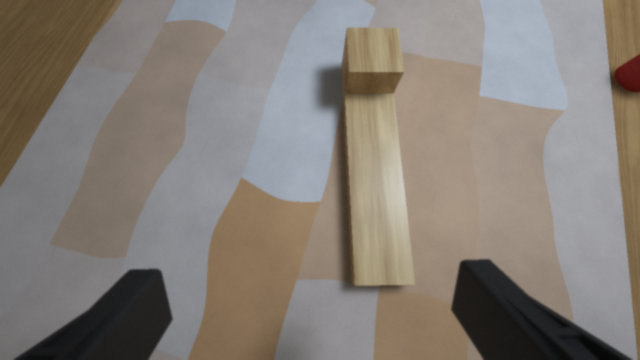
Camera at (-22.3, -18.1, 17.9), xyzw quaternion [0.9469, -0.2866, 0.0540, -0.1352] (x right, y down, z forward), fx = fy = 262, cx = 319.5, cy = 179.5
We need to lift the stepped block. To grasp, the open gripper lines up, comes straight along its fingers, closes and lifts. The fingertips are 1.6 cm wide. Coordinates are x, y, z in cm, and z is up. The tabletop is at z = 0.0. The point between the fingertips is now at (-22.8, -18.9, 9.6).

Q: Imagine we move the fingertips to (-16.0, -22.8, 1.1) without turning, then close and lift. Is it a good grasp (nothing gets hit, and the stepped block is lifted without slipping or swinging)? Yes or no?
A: No

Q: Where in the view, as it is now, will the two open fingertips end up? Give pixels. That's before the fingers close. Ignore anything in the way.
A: (372, 267) and (506, 263)

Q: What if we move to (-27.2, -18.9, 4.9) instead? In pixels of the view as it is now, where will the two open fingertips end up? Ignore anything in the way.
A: (131, 342) and (325, 335)

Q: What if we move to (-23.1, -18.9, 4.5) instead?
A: (219, 284) and (395, 279)
